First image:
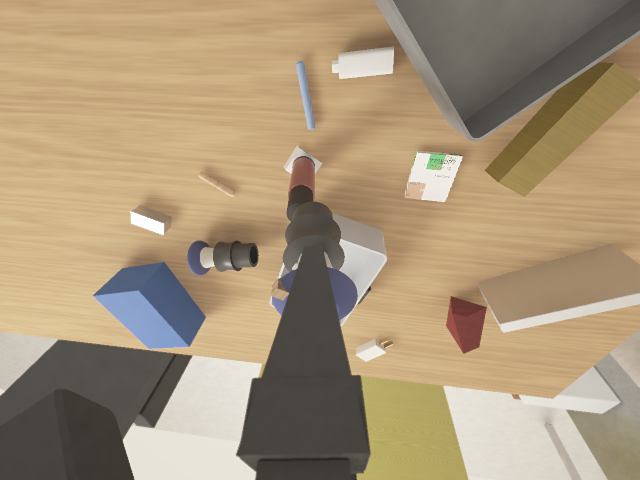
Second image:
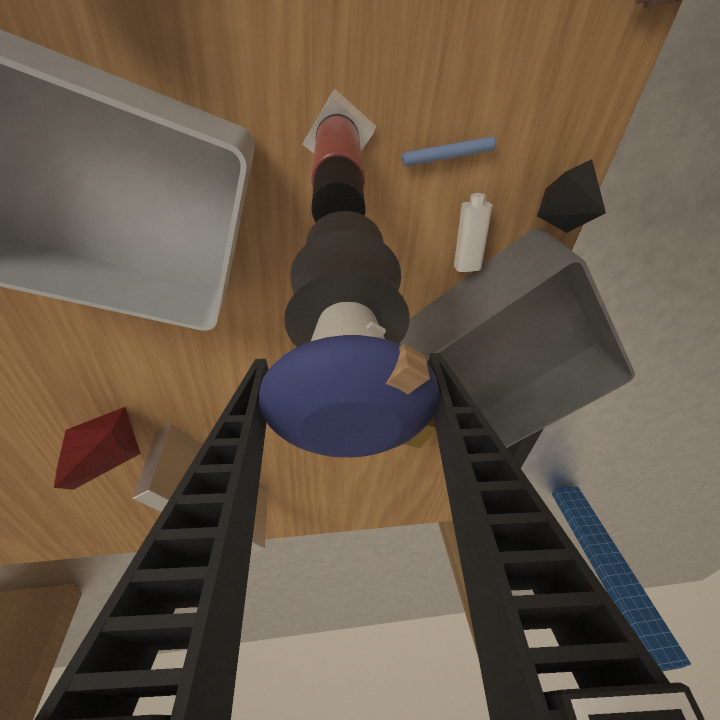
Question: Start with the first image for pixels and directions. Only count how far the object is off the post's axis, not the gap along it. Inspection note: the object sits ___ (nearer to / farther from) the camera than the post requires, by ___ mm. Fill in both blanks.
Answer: Nearer to, 3.5 mm
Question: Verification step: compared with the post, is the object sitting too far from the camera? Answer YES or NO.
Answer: NO
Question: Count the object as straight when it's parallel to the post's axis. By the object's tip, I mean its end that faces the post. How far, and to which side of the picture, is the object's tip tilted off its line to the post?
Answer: 1.7° to the left
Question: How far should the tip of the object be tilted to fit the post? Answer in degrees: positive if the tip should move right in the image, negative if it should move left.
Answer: +1.7°
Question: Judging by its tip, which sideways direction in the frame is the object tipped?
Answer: Left
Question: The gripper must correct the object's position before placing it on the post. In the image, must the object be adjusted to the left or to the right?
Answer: To the left
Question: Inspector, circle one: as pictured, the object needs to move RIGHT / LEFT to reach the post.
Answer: Left
